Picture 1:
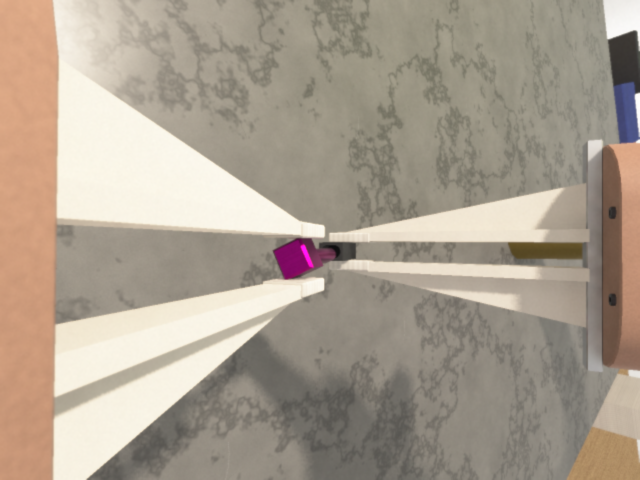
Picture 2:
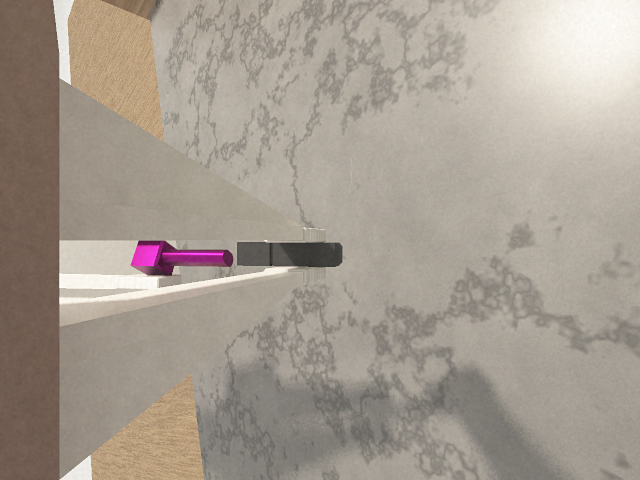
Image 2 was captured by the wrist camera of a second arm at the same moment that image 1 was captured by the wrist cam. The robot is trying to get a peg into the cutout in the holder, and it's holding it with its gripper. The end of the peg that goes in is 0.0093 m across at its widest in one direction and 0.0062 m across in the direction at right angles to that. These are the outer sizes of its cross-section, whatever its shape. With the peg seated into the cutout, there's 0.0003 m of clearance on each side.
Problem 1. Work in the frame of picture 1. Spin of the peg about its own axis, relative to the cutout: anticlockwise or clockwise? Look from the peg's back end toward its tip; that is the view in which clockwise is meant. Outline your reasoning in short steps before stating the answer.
Across its tip, its midline runs from (324, 250) to (329, 261)
Matched to the cutout, that would run from (326, 249) to (326, 262)
So it's rolled about 24° anticlockwise
Answer: Anticlockwise
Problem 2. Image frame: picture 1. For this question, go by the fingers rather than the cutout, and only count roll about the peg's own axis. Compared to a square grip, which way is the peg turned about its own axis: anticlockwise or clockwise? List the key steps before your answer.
Across its tip, its midline runs from (324, 250) to (329, 261)
Square in the fingers, that would run from (326, 249) to (326, 262)
So it's rolled about 25° anticlockwise
Answer: Anticlockwise
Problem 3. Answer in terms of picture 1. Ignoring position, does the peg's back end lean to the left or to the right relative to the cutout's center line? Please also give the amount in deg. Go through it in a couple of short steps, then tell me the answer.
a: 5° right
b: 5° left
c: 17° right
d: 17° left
Tip at (326, 255)
30 mm back along its center line: (303, 257)
If it were straight, that would be at (309, 257)
The difference has a component of 5.7 px to the left
At about 2.34 px/mm, that's 5.7 / 2.34 = 2.4 mm
Its back end leans asin(2.4 / 30) = 5° that way, so its tip points to the right
Answer: b
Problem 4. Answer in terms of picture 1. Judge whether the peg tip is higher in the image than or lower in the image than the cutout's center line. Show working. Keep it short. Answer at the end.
Tip at (326, 255), cutout at (330, 251)
Gap along the axis ≈ 6.5 mm
Pushed straight in, it lands at (329, 255)
Its miss has a component of 4.1 px toward the bottom of the picture
Scale that way ≈ 2.0 px/mm
Offset = 4.1 / 2.0 = 2.0 mm
Answer: Lower
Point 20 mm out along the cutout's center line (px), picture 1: (320, 252)
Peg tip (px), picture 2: (228, 258)
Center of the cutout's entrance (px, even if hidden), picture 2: (242, 253)
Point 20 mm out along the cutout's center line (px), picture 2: (197, 253)
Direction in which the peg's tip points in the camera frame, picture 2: [0.97, -0.01, -0.26]
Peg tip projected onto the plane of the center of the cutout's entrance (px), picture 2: (242, 258)
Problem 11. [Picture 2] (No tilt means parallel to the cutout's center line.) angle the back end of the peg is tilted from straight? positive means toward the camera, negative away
-5°
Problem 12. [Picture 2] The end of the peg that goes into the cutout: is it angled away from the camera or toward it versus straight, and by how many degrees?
Toward the camera, 5°
